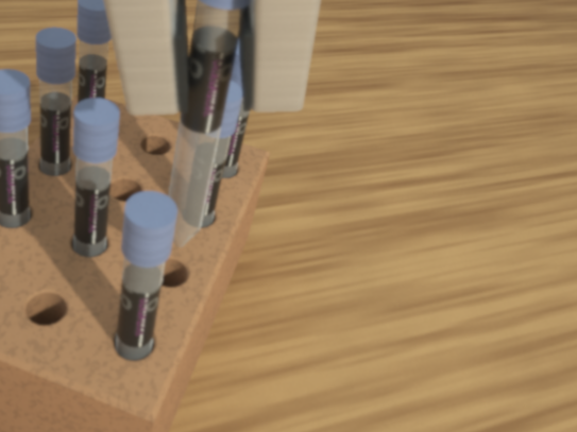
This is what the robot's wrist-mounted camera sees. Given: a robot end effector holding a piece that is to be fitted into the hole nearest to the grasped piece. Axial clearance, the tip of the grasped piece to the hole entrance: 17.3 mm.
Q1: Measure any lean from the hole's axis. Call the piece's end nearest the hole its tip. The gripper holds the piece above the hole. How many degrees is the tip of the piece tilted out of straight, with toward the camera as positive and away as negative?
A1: -2°
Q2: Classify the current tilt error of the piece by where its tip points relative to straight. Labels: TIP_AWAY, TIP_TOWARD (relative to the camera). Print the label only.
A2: TIP_AWAY
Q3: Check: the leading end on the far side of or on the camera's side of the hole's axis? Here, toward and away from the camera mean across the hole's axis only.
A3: camera's side
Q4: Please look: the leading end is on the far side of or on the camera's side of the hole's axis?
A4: camera's side
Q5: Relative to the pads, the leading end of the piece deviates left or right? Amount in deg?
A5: 9 degrees left
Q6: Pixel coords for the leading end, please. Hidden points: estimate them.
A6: (179, 243)
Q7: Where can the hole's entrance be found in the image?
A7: (169, 271)
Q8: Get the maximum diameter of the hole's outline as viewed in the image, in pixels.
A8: 37
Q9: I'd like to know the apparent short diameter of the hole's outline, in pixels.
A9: 29
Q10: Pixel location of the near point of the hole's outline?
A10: (167, 285)
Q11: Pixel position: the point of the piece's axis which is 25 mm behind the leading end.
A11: (192, 170)
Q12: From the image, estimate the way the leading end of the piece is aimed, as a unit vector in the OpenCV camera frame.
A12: [-0.15, 0.76, 0.63]
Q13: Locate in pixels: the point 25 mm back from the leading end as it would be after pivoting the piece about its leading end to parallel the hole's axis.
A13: (192, 167)
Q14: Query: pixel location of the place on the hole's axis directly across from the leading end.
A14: (177, 226)
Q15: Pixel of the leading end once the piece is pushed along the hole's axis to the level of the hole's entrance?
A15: (171, 288)
